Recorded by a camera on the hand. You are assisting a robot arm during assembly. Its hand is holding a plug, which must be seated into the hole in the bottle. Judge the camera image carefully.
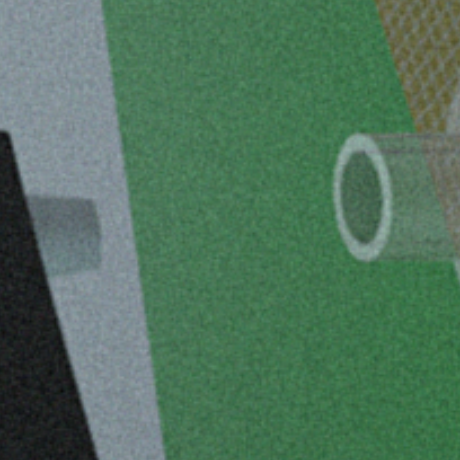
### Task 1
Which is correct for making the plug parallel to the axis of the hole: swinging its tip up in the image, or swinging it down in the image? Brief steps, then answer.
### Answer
Tip at (93, 233)
10 mm back along its center line: (32, 237)
If it were straight, that would be at (31, 234)
The difference has a component of 3.3 px down in the image
At about 6.28 px/mm, that's 3.3 / 6.28 = 0.5 mm
Its rear end leans asin(0.5 / 10) = 3° that way, so its tip points up in the image
Final answer: Down

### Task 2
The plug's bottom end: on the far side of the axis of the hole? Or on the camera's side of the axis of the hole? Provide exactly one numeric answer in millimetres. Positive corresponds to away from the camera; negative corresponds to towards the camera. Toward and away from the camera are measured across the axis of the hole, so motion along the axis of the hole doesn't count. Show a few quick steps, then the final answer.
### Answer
Tip at (93, 233), hole at (360, 197)
Gap along the axis ≈ 45.1 mm
Pushed straight in, it lands at (373, 231)
Its miss has a component of 10.6 px towards the camera
Scale that way ≈ 2.79 px/mm
Offset = 10.6 / 2.79 = 3.8 mm
Final answer: -3.8
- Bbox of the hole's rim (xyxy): [340, 150, 382, 243]
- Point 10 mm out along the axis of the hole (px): (300, 197)
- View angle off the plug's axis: 79 degrees
